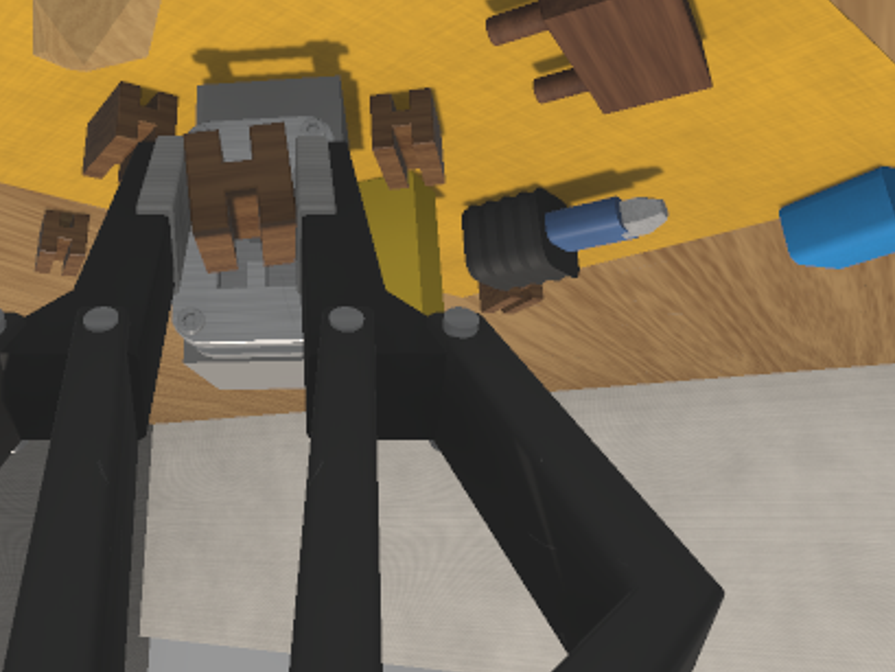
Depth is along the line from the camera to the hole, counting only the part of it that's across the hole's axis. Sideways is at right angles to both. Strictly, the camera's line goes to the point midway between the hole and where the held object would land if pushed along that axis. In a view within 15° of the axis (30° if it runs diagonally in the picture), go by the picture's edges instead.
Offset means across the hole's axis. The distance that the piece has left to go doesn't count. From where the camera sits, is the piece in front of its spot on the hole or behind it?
in front
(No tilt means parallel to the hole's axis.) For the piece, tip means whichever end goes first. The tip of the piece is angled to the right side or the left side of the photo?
It is angled to the left side.
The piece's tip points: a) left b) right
a
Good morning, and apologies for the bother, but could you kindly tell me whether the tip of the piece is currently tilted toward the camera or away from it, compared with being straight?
Away
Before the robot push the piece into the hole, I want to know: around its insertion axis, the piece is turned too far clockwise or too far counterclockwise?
Too far counterclockwise
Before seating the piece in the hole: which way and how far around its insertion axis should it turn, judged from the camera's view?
clockwise 7.2°
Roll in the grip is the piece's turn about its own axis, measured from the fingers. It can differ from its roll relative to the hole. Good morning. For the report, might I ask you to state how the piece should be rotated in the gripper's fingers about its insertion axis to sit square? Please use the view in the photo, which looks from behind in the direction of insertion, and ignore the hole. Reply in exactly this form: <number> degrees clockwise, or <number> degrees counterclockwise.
7.2 degrees clockwise
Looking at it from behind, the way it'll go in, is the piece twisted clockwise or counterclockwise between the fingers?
counterclockwise
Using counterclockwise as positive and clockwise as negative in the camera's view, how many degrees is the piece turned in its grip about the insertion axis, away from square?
+7.2°
